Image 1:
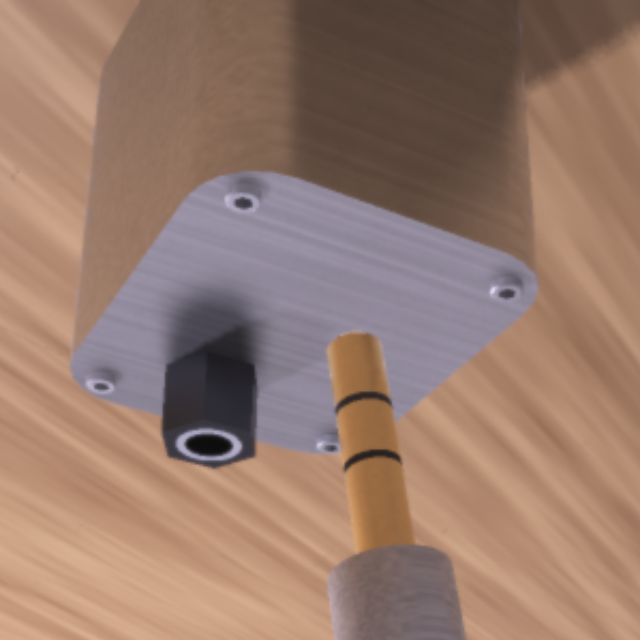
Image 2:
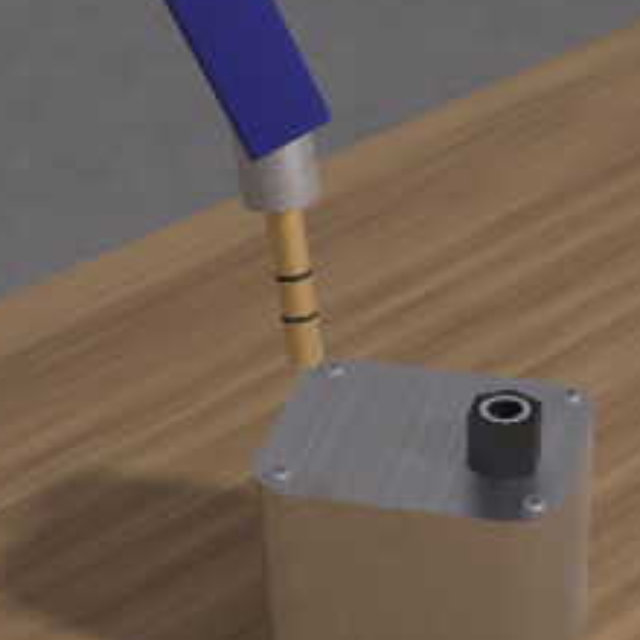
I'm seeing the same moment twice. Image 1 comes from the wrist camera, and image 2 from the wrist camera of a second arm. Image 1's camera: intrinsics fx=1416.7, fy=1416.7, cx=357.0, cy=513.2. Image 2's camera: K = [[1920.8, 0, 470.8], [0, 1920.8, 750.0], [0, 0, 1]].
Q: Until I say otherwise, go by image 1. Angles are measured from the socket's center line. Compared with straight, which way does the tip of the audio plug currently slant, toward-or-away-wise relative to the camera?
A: Away from the camera

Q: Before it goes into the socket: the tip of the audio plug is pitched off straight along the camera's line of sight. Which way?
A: Away from the lens

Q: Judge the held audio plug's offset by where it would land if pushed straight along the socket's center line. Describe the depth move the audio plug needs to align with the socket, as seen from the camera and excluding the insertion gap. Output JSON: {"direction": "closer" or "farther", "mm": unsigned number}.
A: {"direction": "farther", "mm": 32.0}

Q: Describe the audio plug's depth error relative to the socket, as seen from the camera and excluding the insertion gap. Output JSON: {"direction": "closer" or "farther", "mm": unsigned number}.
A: {"direction": "closer", "mm": 32.0}

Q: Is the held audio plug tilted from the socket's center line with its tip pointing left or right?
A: left

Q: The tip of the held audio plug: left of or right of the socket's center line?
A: right

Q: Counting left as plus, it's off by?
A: -17.5 mm
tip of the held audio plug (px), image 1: (353, 342)
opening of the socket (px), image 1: (208, 445)
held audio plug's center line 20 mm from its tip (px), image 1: (376, 492)
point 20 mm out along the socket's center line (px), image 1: (201, 581)
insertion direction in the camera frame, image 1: [0.00, -0.90, 0.44]
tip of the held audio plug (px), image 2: (306, 363)
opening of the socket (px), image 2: (505, 409)
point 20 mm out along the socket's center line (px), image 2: (506, 306)
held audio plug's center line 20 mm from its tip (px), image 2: (290, 255)
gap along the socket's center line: 3.5 mm
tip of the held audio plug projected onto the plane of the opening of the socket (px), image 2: (307, 380)
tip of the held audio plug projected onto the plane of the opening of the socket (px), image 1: (353, 316)

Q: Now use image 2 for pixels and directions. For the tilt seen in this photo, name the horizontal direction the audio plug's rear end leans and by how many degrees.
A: Left, 5.0°

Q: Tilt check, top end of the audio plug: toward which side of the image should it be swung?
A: Right
